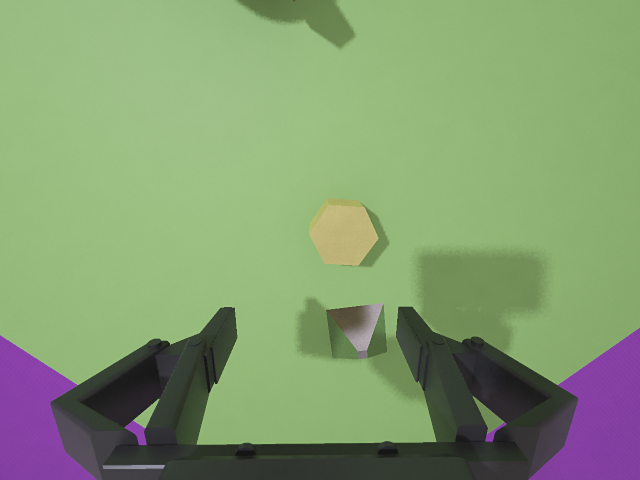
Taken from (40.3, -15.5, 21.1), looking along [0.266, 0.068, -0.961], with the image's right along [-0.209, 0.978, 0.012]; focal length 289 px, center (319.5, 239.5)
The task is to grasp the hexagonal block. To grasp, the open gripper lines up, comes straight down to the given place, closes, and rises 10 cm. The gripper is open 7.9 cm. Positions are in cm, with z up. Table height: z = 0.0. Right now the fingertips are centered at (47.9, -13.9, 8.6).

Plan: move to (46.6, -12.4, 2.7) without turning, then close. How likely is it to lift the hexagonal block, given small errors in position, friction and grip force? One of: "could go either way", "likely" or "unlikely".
could go either way
